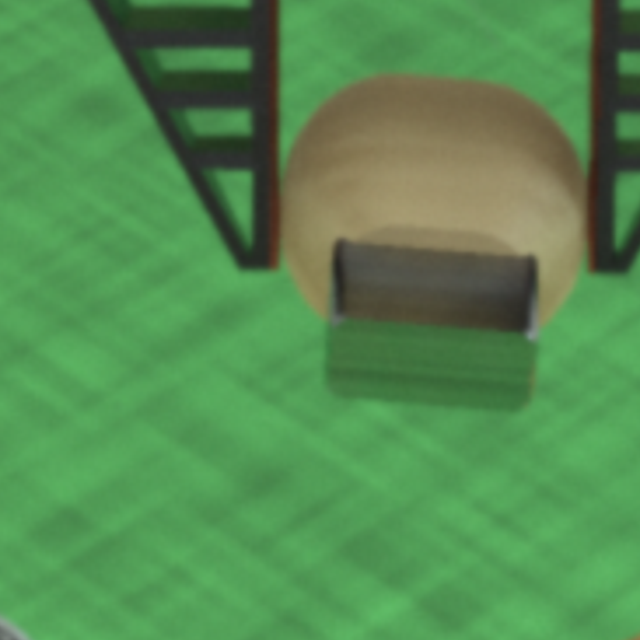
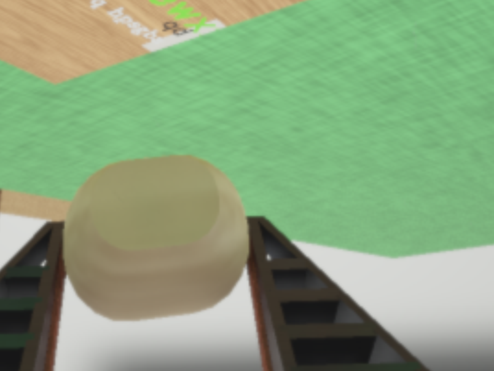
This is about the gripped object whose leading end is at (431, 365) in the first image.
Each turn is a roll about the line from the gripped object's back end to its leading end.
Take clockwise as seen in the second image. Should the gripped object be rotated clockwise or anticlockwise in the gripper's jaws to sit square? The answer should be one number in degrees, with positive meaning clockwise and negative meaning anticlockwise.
+5
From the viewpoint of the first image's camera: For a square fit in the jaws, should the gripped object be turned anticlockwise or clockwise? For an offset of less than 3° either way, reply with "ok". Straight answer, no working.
anticlockwise
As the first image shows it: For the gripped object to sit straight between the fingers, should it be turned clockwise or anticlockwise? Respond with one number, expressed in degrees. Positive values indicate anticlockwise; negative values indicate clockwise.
+5
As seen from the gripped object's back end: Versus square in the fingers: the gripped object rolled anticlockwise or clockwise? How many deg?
anticlockwise, 5°
